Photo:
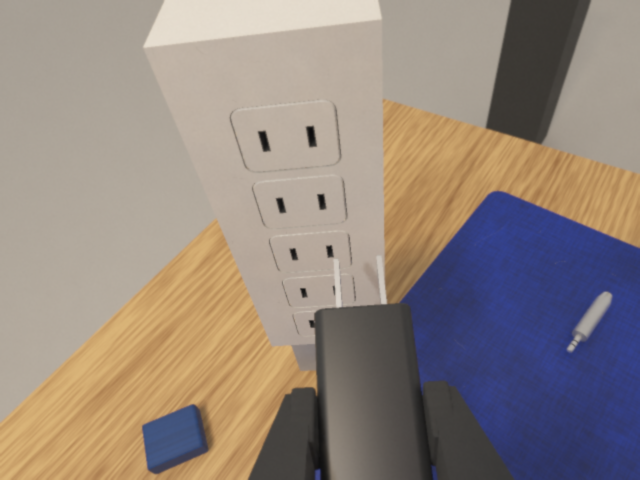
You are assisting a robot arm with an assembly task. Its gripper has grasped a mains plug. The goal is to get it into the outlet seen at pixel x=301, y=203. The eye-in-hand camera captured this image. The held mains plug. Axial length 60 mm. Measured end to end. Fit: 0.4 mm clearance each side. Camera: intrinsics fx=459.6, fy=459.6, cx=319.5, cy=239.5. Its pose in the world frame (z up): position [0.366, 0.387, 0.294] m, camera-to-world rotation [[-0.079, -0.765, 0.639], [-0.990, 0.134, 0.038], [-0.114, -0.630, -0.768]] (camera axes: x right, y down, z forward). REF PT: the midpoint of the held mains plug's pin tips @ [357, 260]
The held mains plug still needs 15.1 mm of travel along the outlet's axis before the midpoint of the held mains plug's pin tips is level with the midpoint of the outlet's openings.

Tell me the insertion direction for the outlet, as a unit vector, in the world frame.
[1.00, -0.07, 0.00]
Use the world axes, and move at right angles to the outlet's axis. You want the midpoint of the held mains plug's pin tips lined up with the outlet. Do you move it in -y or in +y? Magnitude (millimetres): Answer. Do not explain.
+y, 15.8 mm
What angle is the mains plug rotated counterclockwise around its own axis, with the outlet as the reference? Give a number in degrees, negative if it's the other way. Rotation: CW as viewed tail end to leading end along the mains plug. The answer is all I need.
0
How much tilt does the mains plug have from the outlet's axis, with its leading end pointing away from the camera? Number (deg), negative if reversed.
-14
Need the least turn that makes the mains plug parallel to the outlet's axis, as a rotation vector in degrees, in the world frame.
[1, 14, 0]
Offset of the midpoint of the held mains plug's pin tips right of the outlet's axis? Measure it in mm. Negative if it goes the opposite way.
16.6
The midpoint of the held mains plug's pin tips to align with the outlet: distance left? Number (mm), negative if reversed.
16.6
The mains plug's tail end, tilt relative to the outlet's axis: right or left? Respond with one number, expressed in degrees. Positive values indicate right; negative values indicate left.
1
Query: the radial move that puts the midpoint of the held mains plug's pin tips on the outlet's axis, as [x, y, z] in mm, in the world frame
[1.1, 15.8, 11.0]
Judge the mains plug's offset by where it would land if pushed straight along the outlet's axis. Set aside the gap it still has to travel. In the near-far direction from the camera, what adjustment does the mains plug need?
Move it nearer the camera.
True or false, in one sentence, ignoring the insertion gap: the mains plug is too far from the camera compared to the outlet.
True, it is too far from the camera.
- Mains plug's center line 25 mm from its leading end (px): [364, 342]
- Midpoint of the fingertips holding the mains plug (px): [369, 399]
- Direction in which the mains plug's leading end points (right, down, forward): [-0.04, -0.90, 0.44]
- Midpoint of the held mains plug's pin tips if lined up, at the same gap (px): [300, 241]
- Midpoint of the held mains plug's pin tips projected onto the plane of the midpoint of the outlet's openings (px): [354, 222]
